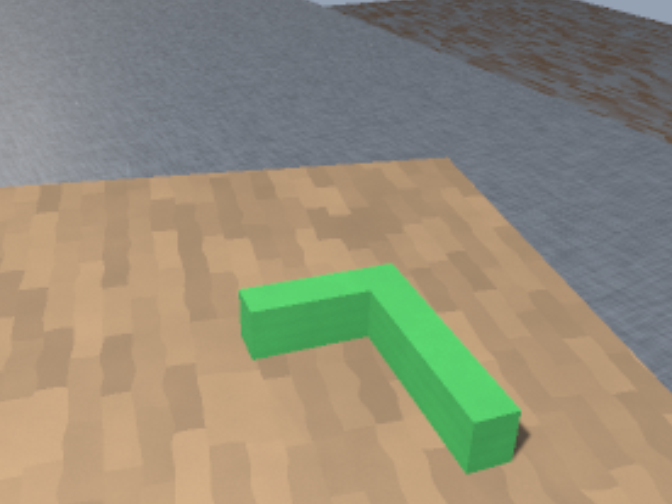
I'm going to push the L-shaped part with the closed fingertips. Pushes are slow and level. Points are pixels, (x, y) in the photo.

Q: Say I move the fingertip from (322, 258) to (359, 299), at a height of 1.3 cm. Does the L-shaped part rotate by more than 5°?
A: No.
